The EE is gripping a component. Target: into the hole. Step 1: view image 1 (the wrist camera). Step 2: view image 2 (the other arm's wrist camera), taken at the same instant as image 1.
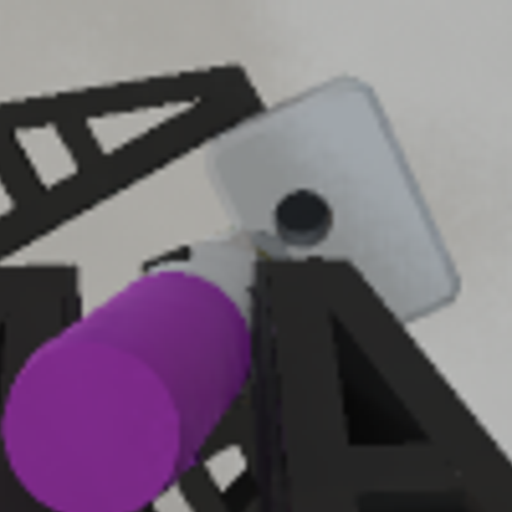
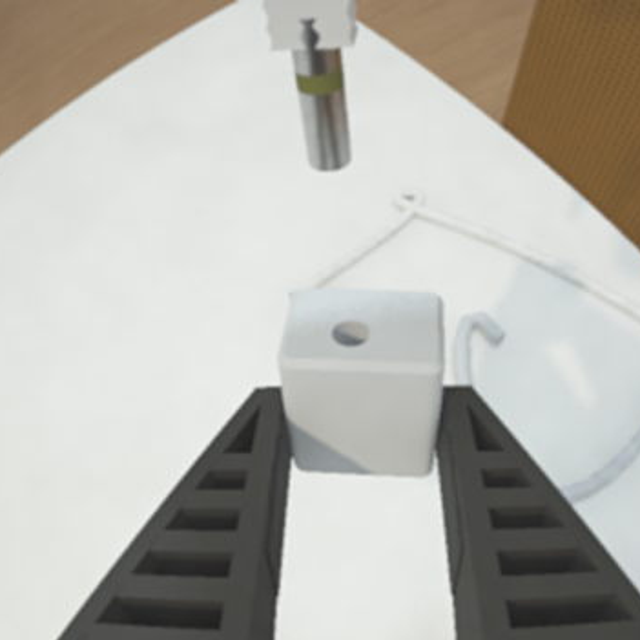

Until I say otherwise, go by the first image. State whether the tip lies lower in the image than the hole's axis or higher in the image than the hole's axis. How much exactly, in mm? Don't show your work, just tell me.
Lower, 1 mm
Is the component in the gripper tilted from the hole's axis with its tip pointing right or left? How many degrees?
Right, 7 degrees
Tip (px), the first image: (260,261)
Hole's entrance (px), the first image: (303,219)
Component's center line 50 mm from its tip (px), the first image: (130,393)
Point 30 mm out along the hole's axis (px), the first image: (310,258)
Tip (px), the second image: (330,160)
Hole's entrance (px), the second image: (351,333)
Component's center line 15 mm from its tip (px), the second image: (313,30)
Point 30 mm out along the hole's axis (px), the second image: (343,129)
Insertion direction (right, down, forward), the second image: [0.02, 0.62, 0.78]
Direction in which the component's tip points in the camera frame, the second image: [0.08, 0.53, 0.84]
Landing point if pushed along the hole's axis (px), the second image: (340,351)
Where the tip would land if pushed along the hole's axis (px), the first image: (262,224)
